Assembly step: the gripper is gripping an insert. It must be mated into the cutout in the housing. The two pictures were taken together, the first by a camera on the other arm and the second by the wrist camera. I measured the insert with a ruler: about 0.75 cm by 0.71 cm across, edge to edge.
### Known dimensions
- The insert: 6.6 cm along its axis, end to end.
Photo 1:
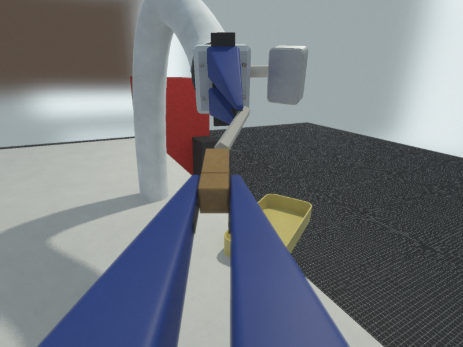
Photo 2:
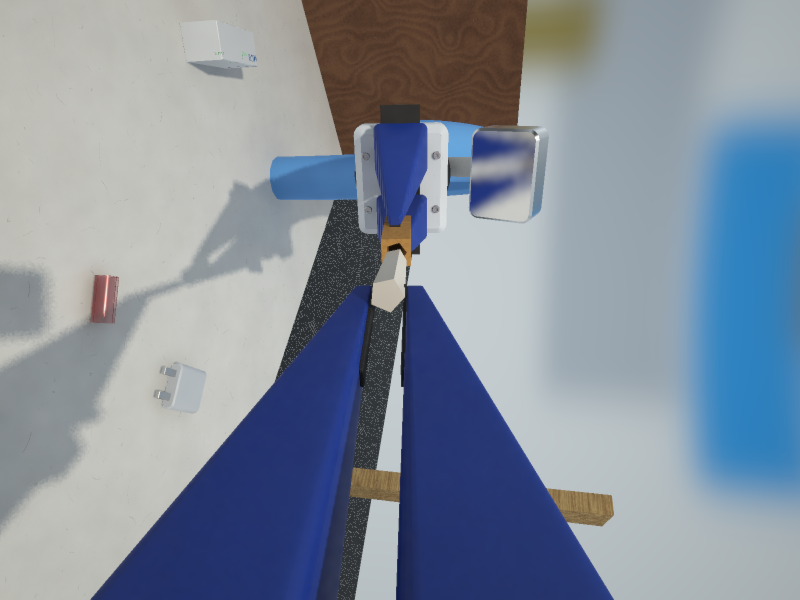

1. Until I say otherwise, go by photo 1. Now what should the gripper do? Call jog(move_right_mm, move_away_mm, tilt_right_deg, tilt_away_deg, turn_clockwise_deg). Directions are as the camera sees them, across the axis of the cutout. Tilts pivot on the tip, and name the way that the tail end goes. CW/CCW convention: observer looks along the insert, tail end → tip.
jog(-1.3, 0.3, -13, 2, -6)
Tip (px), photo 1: (221, 149)
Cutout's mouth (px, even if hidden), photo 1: (217, 159)
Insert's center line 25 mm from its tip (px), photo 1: (232, 131)
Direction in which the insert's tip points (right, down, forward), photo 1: [-0.23, 0.49, -0.84]
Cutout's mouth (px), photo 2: (396, 252)
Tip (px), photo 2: (395, 259)
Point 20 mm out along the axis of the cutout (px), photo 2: (394, 272)
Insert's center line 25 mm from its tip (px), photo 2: (393, 268)
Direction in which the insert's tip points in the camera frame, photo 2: [0.02, -0.20, 0.98]
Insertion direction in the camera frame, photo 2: [0.02, -0.42, 0.91]
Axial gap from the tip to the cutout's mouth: 10.9 mm
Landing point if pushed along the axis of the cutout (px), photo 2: (396, 249)
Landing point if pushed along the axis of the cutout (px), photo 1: (220, 159)

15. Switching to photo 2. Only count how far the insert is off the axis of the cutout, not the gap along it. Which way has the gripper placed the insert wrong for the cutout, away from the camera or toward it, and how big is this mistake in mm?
Toward the camera, 1.4 mm.
